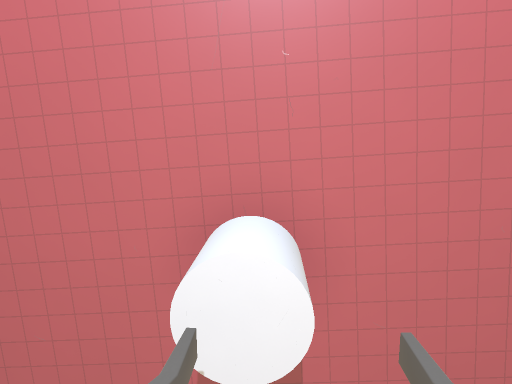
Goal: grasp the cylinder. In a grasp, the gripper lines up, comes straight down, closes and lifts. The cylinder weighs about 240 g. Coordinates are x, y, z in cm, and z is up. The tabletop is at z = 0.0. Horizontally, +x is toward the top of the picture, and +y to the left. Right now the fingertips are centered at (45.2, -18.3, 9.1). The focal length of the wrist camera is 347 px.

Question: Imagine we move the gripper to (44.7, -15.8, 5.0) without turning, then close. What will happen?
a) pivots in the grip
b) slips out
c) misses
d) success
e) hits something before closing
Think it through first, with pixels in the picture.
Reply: Open fingertips: (167, 304) and (321, 307)
Their height above the table: 5.0 cm
Way in: clear.
The fingers overlap it by 2.4 cm from their tips.
Width at the pads: 6.7 cm
Once gripped, the pads press on it head-on.
Weight: about 240 g
Center of mass: (247, 288), 0.5 cm horizontally from the middle of where it's gripped
The pads can hold that.
Answer: d
